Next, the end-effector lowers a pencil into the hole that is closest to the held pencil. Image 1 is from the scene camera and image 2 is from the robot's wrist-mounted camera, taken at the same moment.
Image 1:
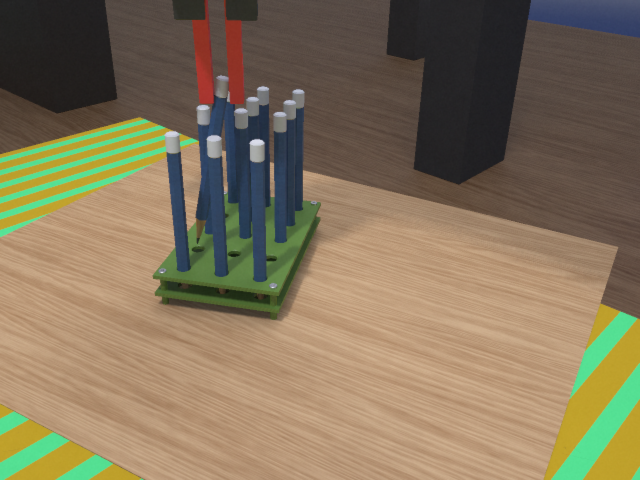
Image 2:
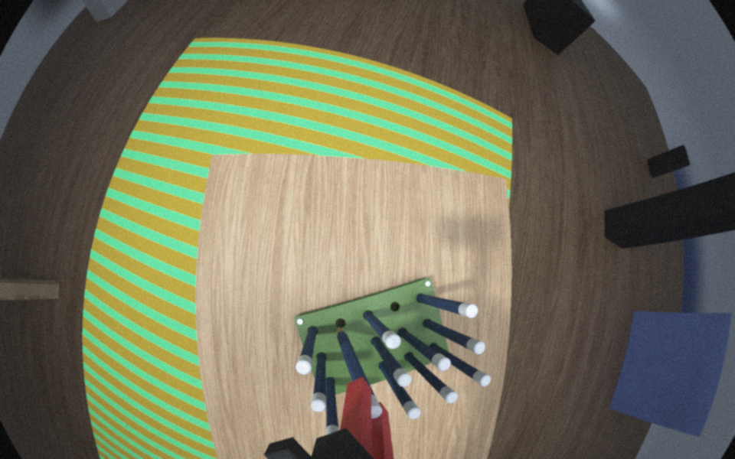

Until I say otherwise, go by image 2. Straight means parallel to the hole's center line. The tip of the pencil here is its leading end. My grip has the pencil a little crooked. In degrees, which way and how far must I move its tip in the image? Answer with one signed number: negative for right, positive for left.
-6°
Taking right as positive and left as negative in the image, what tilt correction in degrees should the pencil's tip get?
6°
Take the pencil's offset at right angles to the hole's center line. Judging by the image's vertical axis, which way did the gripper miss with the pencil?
Down
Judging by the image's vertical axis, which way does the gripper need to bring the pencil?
Up
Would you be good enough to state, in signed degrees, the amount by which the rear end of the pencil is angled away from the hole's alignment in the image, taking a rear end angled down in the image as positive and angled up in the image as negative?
+10°
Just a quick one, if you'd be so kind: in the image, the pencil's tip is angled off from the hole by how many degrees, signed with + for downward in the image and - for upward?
-10°
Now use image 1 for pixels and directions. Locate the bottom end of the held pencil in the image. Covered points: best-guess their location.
[197, 243]
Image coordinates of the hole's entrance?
[198, 248]
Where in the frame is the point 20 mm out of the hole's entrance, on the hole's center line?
[196, 226]
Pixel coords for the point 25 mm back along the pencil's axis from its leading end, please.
[201, 215]
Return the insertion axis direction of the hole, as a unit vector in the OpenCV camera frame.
[-0.02, 0.87, 0.49]
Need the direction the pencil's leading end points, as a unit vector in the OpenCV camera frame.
[-0.22, 0.86, 0.47]
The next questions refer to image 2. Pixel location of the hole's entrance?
[340, 323]
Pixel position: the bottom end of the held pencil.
[338, 326]
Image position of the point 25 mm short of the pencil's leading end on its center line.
[342, 336]
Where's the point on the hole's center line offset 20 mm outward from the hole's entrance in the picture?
[341, 327]
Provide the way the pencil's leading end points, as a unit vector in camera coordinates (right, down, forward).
[-0.26, -0.05, 0.97]
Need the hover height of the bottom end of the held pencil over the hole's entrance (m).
0.0065
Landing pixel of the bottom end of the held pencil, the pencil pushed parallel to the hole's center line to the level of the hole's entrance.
[338, 324]
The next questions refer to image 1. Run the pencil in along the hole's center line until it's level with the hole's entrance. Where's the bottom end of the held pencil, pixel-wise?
[197, 250]
